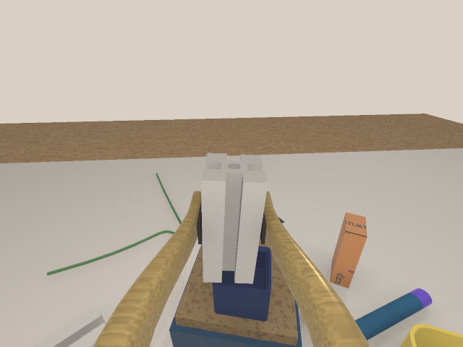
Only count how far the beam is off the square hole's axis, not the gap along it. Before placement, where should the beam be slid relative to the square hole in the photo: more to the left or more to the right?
It should be slid more to the right.

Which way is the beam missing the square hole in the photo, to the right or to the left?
It's missing it to the left.

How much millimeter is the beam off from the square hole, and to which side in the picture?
10.6 mm to the left

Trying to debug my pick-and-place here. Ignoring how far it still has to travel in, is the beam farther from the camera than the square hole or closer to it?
Closer

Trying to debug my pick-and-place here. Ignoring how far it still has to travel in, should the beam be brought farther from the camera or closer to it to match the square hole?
Farther

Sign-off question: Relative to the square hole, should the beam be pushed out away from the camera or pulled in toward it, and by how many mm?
Out away from the camera, 6.0 mm

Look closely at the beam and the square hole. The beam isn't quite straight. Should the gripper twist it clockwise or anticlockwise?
clockwise

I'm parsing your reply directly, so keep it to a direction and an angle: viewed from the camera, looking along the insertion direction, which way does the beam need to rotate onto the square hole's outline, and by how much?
clockwise 9.3°

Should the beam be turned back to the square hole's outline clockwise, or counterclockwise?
clockwise

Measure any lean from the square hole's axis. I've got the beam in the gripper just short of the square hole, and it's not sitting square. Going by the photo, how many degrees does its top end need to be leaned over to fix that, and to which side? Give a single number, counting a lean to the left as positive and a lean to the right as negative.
3.2°
